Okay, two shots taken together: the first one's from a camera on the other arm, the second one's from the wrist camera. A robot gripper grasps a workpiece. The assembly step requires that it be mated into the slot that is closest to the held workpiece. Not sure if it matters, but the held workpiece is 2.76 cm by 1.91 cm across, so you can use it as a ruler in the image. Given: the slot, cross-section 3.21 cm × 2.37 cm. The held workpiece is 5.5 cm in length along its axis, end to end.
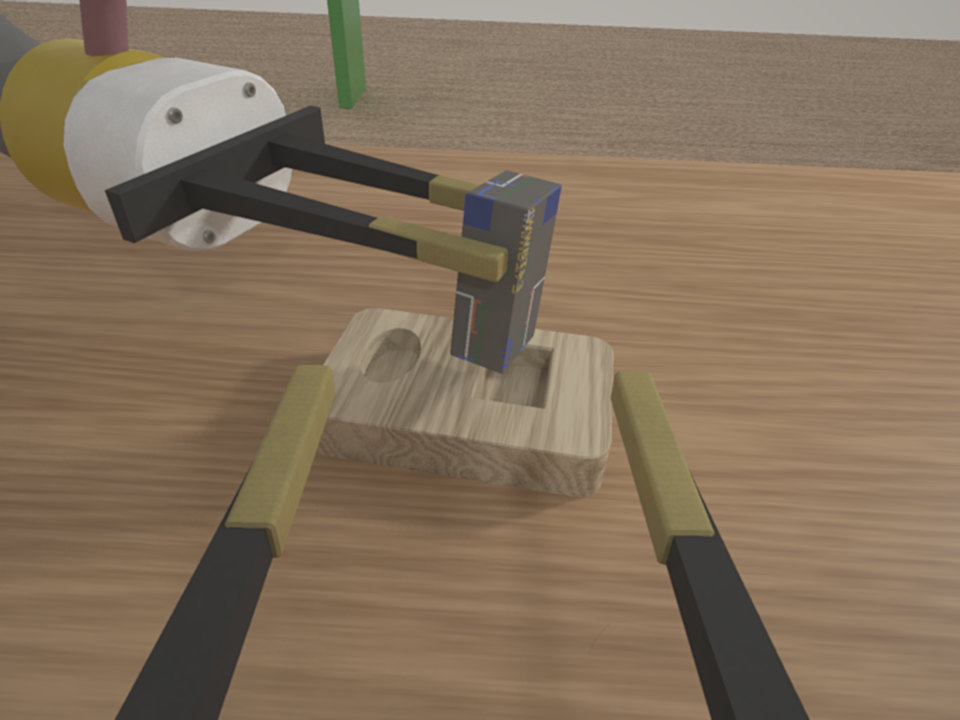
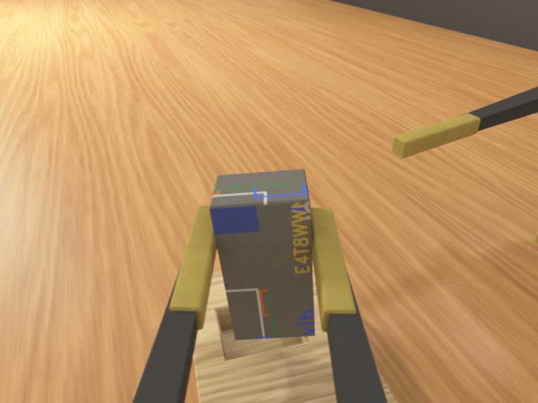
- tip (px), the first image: (493, 346)
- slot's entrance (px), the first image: (514, 371)
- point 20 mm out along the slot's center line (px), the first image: (518, 326)
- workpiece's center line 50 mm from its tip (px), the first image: (513, 205)
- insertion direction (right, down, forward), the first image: [-0.03, 0.78, 0.63]
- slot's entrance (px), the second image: (261, 324)
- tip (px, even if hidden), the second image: (274, 317)
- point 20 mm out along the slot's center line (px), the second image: (262, 288)
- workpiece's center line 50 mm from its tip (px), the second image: (261, 201)
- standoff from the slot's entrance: 12 mm
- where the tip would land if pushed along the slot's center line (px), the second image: (273, 339)
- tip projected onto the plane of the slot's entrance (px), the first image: (491, 373)
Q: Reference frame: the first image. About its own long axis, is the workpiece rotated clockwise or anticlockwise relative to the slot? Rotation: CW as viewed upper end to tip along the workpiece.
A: clockwise
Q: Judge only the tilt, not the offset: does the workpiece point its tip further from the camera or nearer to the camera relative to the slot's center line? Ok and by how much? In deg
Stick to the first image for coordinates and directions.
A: nearer, 5.0 degrees
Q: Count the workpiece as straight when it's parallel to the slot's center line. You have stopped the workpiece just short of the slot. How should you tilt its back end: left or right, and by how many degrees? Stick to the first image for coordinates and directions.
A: Left, 4.2°
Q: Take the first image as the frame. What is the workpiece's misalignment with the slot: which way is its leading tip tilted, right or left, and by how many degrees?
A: Left, 4.2 degrees
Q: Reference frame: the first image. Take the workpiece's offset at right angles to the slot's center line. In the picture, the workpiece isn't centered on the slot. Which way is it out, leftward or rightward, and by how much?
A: Leftward, 8 mm
